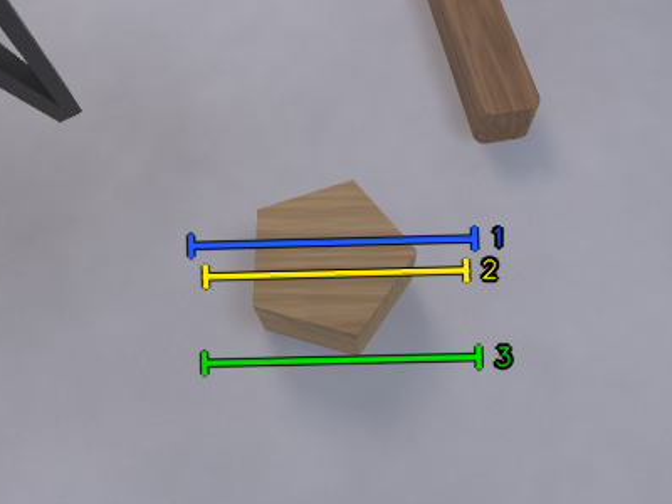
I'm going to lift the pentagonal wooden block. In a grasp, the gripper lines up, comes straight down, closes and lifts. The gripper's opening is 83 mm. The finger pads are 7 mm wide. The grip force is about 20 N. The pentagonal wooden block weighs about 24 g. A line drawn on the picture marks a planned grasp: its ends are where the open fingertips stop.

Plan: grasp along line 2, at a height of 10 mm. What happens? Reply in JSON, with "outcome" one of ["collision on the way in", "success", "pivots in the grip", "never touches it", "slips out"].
{"outcome": "success"}
